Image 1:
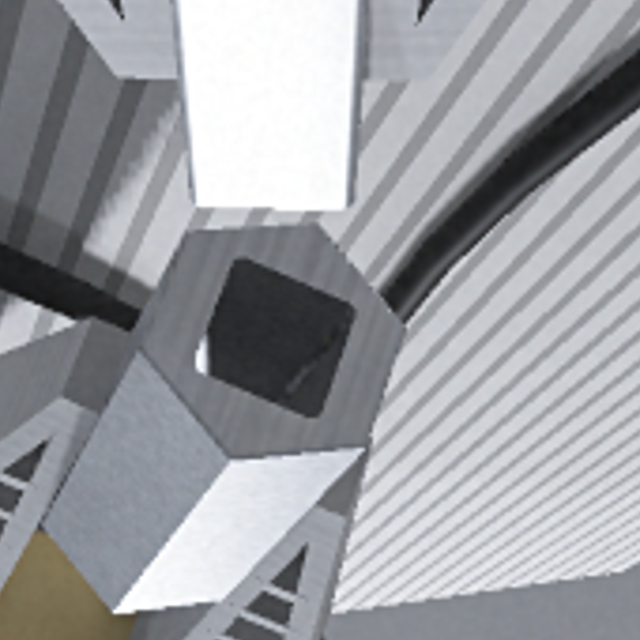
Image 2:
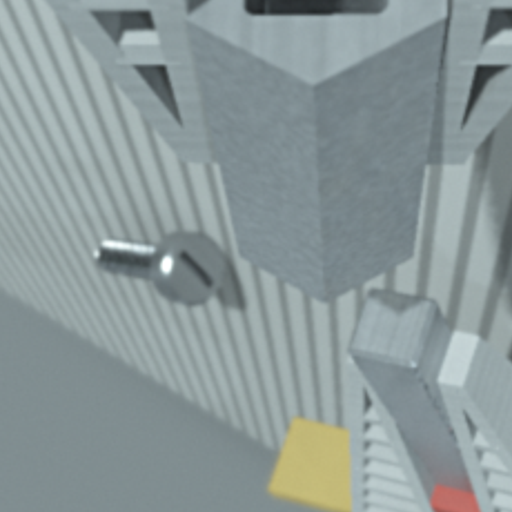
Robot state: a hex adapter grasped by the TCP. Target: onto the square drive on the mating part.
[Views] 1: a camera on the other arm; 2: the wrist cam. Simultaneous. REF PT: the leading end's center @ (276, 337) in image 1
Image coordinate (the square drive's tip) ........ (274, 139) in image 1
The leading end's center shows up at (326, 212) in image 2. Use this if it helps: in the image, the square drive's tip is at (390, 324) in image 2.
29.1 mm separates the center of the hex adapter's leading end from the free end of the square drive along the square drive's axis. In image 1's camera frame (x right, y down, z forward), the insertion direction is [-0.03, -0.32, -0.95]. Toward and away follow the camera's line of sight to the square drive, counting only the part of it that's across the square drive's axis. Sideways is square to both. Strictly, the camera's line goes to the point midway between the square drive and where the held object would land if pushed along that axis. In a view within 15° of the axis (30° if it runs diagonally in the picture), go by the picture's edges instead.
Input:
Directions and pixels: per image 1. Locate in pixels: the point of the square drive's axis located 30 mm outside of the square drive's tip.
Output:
(277, 341)
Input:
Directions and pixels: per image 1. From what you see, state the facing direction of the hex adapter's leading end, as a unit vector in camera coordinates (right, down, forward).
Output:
[0.25, -0.31, -0.92]
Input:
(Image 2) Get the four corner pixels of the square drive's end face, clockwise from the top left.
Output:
(370, 290), (430, 301), (411, 360), (350, 347)
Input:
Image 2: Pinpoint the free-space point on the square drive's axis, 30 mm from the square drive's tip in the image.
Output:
(324, 207)
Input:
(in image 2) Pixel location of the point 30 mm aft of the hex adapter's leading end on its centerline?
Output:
(320, 52)
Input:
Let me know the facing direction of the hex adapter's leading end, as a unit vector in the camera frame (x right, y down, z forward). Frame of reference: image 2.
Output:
[0.08, 0.25, 0.96]
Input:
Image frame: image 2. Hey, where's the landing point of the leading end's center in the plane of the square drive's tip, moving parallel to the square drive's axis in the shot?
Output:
(390, 325)
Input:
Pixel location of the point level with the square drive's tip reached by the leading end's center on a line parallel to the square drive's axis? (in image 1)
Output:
(273, 140)
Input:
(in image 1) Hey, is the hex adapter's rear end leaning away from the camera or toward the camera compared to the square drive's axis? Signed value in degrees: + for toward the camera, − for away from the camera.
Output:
0
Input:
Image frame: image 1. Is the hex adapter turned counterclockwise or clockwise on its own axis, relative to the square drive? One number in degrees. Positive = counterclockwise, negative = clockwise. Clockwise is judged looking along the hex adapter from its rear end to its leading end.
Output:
17
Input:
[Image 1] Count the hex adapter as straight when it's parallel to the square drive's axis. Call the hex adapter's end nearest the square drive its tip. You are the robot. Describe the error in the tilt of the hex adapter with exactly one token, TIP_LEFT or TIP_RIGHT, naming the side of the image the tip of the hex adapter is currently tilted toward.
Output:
TIP_RIGHT
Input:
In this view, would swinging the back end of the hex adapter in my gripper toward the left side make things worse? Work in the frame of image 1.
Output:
Yes
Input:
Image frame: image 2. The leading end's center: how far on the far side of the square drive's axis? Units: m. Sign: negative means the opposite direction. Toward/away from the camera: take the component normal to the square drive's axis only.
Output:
0.0000
